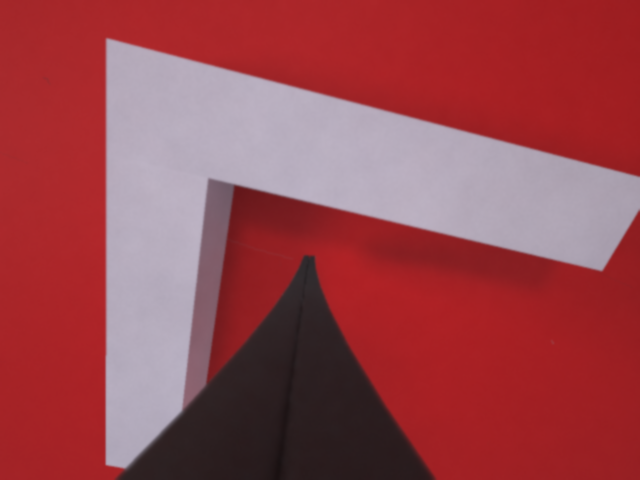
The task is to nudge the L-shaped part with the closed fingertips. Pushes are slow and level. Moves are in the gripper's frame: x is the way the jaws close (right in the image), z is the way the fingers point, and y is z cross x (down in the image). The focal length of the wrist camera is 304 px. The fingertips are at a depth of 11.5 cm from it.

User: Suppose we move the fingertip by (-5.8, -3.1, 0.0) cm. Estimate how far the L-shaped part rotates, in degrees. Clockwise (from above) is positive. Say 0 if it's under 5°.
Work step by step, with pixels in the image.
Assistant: The push goes from (309, 268) to (140, 184).
In the image, it goes mostly left.
The center of mass is at (269, 244).
The push's line passes through the center of mass.
Pushing left, through the center of mass, slides it with almost no turn.
Answer: 0
